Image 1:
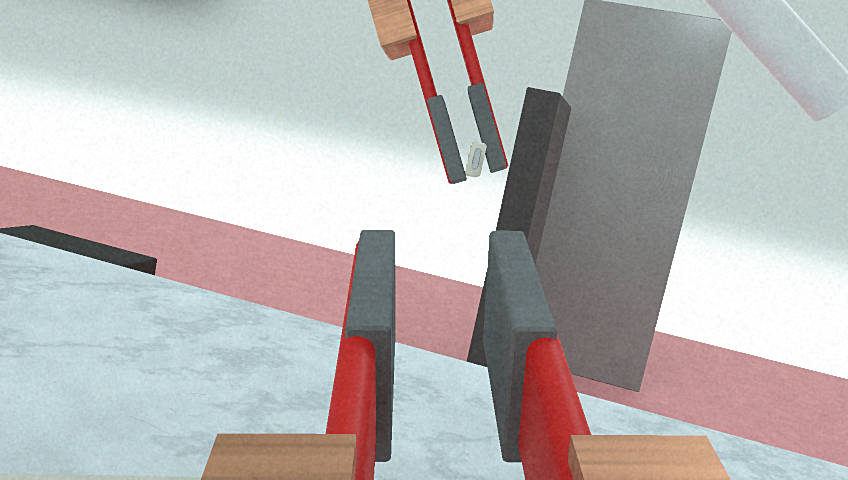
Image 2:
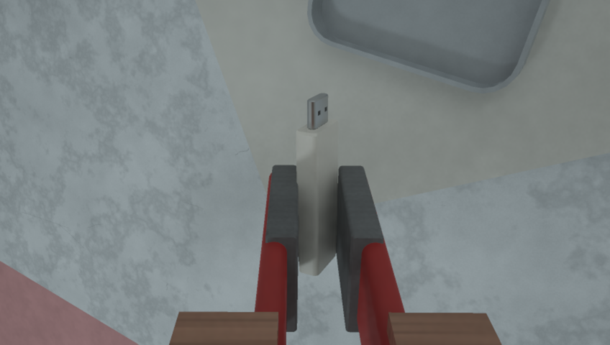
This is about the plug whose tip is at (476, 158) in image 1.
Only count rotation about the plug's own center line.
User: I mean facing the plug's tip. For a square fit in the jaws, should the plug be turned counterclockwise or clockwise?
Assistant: counterclockwise
